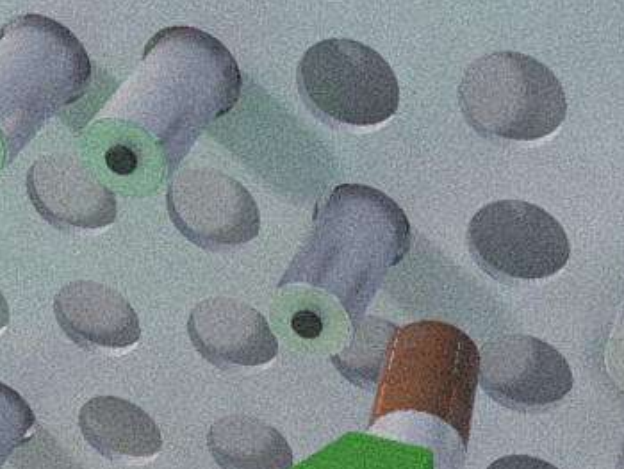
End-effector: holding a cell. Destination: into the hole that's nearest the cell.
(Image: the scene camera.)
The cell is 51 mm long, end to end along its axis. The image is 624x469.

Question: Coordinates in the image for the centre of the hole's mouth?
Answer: (517, 244)

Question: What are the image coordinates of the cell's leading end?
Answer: (432, 357)

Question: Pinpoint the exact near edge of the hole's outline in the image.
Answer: (535, 205)

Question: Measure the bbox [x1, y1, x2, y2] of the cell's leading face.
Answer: [385, 318, 480, 395]

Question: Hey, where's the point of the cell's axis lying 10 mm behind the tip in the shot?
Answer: (424, 399)

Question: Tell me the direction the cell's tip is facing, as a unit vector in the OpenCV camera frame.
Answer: [0.13, -0.54, 0.83]

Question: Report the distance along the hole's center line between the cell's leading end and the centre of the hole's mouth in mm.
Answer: 31.2 mm

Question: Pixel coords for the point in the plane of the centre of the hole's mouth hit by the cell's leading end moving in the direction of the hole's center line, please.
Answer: (486, 241)

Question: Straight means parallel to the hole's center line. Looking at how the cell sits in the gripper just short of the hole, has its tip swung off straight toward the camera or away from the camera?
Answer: Its tip has swung 4° away from the camera.

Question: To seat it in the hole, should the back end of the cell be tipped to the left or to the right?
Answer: left

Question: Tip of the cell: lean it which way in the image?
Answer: Right

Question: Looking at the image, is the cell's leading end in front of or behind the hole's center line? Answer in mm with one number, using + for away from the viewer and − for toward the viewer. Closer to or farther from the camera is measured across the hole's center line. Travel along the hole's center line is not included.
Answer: 2.0

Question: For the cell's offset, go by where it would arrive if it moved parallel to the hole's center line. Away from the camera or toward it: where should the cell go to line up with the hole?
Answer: Toward it

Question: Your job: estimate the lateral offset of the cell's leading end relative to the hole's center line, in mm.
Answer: 5.3
